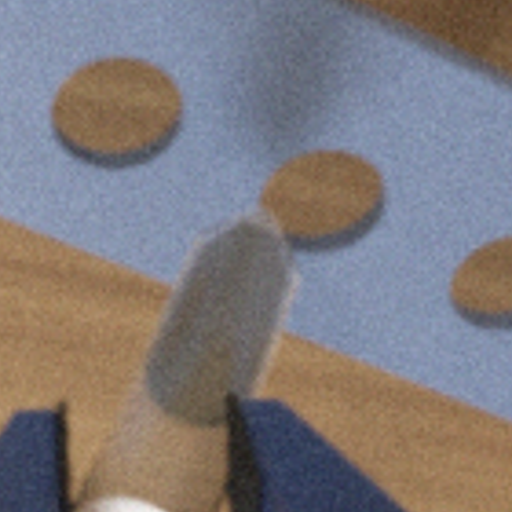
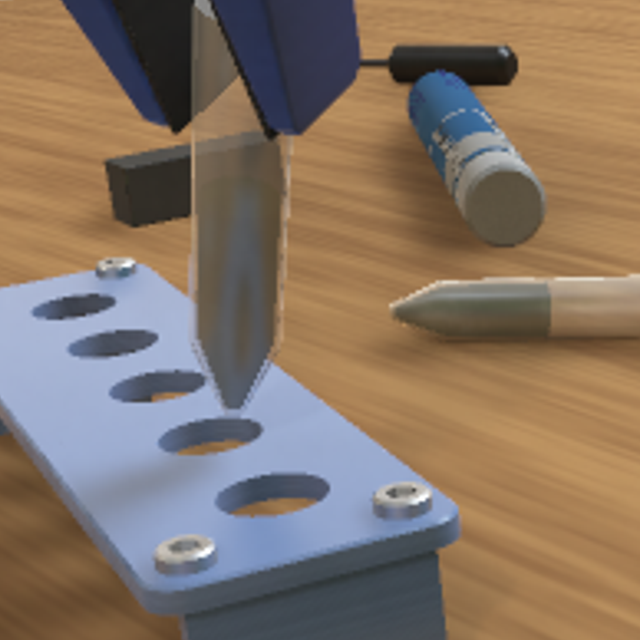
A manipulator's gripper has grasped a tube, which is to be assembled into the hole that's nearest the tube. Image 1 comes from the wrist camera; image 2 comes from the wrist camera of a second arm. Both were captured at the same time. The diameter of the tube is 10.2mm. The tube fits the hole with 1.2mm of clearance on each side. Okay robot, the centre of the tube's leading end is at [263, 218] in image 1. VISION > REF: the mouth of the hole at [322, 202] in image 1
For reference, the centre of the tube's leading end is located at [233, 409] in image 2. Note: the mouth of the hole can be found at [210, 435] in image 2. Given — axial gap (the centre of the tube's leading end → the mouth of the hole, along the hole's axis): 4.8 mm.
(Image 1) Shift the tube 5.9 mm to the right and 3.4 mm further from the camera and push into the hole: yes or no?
No. Swing the tube's tail end 17° to the right and 10° further from the camera, pivoting on its tip. Then make that move, and push it straight in.
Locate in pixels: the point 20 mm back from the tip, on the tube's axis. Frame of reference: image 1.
[215, 337]
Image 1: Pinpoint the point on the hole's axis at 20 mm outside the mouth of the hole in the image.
[356, 337]
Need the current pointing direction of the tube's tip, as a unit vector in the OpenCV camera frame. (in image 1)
[0.31, -0.52, 0.79]
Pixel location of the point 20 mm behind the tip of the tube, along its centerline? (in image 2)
[238, 255]
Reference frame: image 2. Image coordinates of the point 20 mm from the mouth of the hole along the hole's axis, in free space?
[182, 269]
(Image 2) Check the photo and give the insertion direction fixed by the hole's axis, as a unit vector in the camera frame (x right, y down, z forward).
[0.09, 0.87, 0.48]
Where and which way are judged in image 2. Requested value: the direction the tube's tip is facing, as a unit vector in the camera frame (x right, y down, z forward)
[-0.13, 0.71, 0.69]
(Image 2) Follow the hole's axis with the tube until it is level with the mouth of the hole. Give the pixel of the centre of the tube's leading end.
[239, 448]
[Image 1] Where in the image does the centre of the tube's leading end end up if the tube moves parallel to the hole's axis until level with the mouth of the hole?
[257, 189]
